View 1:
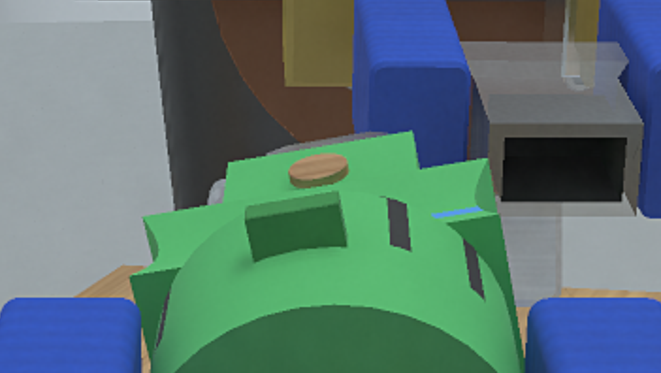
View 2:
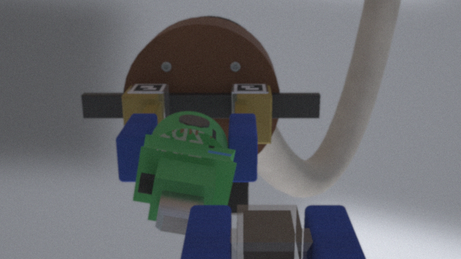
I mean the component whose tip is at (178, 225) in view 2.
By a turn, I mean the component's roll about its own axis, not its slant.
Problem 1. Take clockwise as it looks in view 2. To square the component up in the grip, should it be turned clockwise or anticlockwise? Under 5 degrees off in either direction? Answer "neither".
anticlockwise
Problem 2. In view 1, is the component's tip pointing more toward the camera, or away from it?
away
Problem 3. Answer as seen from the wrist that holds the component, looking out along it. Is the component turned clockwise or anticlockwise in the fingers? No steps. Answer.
anticlockwise
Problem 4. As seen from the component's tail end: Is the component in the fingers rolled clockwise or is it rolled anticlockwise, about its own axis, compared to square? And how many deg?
12 degrees anticlockwise
